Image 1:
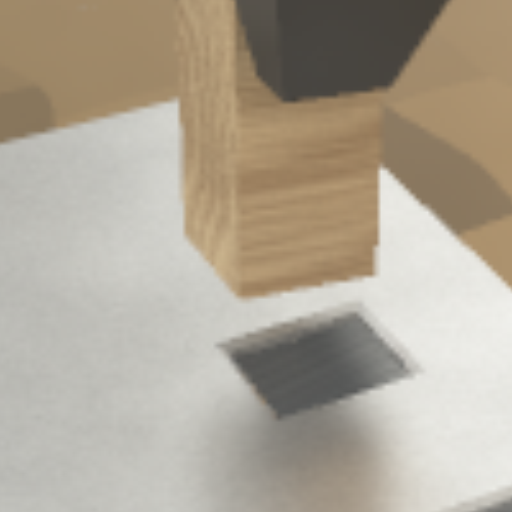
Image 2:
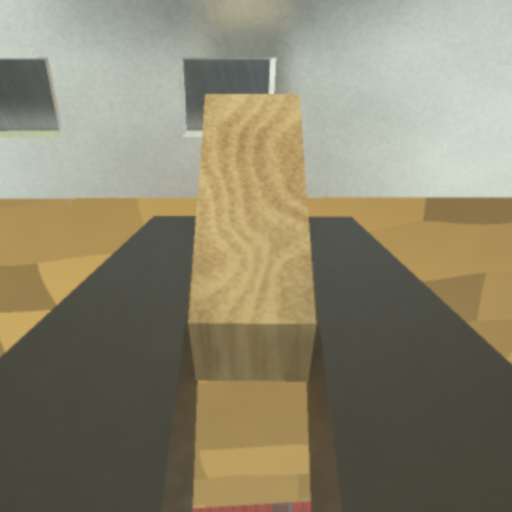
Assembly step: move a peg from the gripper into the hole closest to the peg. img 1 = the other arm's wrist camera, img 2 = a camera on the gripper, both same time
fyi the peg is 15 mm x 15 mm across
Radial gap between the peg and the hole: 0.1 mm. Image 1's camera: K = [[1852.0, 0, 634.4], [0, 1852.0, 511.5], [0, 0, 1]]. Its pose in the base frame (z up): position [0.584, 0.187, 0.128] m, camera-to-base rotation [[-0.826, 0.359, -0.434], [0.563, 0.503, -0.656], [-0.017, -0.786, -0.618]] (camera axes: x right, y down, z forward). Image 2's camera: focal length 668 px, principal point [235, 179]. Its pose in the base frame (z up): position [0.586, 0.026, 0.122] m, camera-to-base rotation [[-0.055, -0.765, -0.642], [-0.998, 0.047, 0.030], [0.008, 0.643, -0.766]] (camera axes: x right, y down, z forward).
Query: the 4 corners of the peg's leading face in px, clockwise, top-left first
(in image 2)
[205, 93], [299, 93], [295, 159], [209, 159]
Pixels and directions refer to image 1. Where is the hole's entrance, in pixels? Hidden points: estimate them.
[319, 357]
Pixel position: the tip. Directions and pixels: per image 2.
[252, 128]
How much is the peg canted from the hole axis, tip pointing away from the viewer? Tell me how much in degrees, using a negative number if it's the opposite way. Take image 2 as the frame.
-8
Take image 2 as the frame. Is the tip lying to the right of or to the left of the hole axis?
right
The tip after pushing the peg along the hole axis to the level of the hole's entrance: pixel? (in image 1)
[293, 342]
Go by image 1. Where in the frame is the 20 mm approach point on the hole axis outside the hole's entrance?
[295, 189]
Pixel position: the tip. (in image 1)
[279, 254]
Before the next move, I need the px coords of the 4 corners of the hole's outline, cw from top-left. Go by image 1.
[225, 345], [355, 304], [415, 369], [280, 414]
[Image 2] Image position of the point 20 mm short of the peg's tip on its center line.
[252, 221]
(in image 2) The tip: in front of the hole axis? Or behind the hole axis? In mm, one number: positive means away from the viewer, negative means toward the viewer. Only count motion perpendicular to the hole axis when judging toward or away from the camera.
-1.1
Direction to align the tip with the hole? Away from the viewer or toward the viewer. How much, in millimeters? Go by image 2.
1.1 mm away
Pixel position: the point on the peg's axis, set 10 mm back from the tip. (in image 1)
[279, 166]
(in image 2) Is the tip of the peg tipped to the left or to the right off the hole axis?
right
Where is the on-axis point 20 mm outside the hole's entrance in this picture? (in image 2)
[226, 168]
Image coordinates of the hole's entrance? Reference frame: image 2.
[226, 99]
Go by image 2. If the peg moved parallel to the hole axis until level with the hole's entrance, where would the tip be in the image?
[250, 93]
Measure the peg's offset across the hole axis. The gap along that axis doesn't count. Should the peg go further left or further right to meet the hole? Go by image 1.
right
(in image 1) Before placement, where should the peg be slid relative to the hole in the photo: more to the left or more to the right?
It should be slid more to the right.
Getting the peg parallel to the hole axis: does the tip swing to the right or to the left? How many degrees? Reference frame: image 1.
8° right
